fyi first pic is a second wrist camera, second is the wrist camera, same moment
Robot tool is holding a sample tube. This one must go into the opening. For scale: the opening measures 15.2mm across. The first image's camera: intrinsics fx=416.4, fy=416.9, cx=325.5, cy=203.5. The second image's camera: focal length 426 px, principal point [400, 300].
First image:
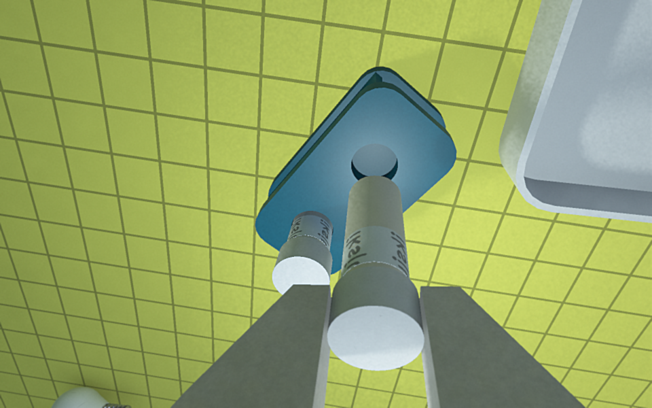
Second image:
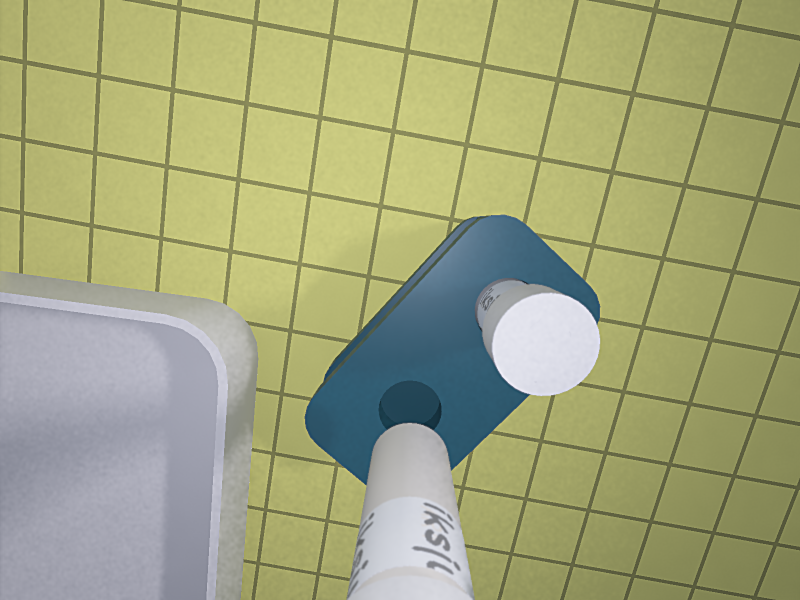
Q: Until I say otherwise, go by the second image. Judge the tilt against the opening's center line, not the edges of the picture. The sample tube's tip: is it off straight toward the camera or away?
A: Away, by 2°.
